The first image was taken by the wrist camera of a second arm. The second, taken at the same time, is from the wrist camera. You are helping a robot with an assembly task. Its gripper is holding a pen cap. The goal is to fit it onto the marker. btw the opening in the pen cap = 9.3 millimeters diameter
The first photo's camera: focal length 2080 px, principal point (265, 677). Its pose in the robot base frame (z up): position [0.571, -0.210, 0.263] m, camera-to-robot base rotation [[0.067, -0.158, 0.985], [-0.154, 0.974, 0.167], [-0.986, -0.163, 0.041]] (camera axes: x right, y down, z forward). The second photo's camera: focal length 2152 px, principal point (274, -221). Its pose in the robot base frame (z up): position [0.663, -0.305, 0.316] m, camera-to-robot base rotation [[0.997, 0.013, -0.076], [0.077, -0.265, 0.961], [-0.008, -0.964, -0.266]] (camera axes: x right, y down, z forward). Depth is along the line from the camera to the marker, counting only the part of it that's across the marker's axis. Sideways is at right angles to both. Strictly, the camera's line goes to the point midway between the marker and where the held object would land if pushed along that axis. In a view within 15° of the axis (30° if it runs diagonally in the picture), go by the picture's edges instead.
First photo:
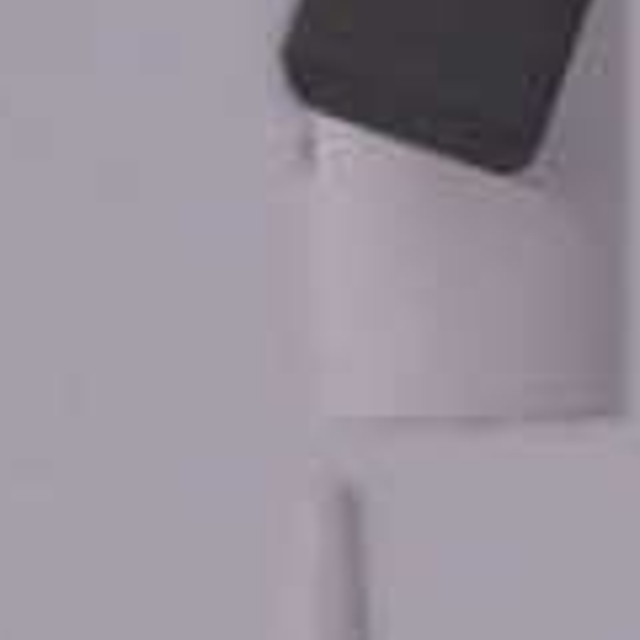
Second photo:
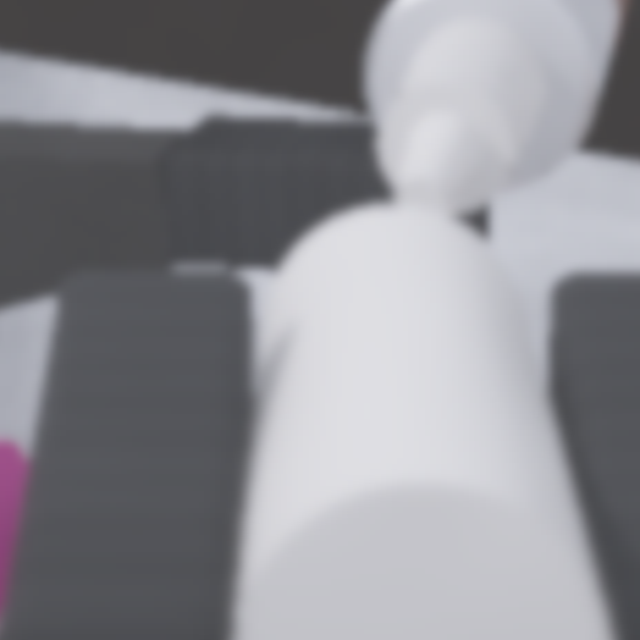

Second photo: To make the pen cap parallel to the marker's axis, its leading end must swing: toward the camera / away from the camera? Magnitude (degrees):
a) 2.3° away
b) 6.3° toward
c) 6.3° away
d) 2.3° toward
b
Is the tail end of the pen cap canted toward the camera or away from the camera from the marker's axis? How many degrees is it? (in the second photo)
toward, 6.3°
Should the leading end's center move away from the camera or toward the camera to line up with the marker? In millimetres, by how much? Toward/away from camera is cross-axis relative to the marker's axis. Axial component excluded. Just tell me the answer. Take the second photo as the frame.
toward, 5.9 mm
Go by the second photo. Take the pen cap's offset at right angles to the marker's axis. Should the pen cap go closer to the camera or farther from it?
Closer
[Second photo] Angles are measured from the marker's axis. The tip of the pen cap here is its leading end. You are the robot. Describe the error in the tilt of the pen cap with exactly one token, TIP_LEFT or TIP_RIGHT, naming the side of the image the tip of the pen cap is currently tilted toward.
TIP_LEFT
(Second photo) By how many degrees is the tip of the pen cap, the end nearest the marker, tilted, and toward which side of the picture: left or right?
9.4° to the left
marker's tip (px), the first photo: (330, 481)
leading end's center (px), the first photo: (472, 424)
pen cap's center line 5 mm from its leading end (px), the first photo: (470, 305)
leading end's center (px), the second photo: (394, 331)
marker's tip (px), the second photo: (419, 200)
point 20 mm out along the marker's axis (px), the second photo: (347, 344)
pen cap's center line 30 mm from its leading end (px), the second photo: (417, 609)
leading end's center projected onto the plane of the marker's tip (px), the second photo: (402, 312)
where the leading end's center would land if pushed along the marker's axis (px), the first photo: (470, 486)
